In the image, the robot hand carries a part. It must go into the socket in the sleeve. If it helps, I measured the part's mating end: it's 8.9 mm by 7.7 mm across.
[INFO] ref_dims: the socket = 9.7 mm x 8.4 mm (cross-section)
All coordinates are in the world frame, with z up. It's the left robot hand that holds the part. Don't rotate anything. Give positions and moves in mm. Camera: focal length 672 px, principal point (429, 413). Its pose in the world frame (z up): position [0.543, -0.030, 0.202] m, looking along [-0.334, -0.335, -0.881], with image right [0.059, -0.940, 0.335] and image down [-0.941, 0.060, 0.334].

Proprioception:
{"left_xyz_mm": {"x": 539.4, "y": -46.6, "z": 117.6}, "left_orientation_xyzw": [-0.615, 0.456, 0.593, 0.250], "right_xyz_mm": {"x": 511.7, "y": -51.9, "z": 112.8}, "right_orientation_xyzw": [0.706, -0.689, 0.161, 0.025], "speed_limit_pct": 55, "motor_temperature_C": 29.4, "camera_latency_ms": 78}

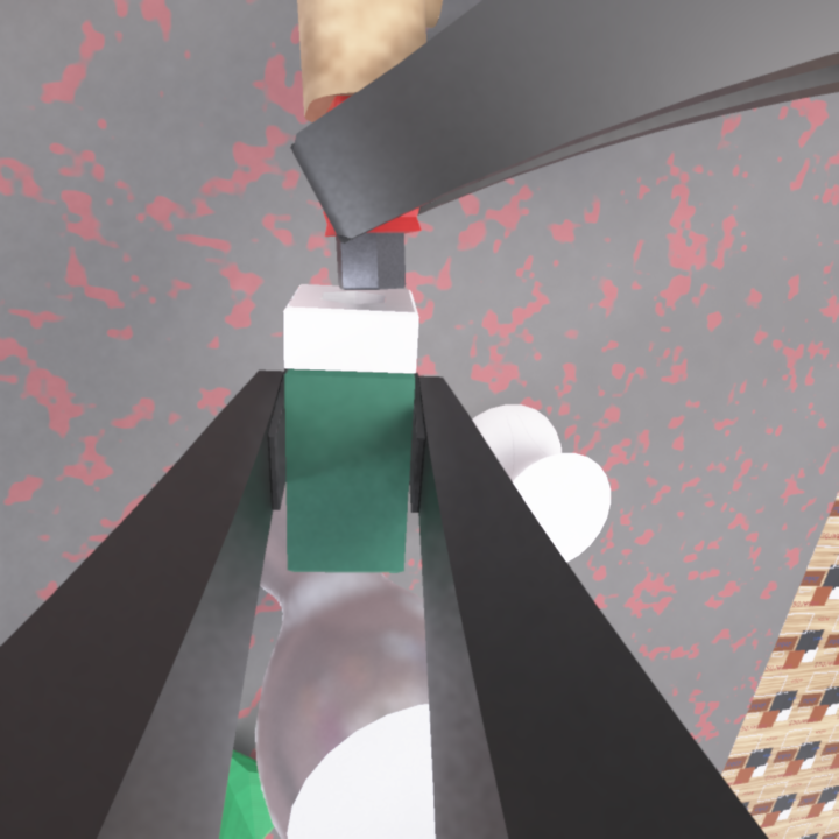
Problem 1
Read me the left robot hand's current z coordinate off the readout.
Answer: 117.6
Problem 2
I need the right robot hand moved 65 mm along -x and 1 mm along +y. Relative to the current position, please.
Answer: {"x": -65.0, "y": 1.0, "z": 0.0}
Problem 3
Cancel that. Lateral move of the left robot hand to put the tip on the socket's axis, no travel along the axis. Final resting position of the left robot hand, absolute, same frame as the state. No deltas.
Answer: {"x": 539.4, "y": -45.9, "z": 111.2}
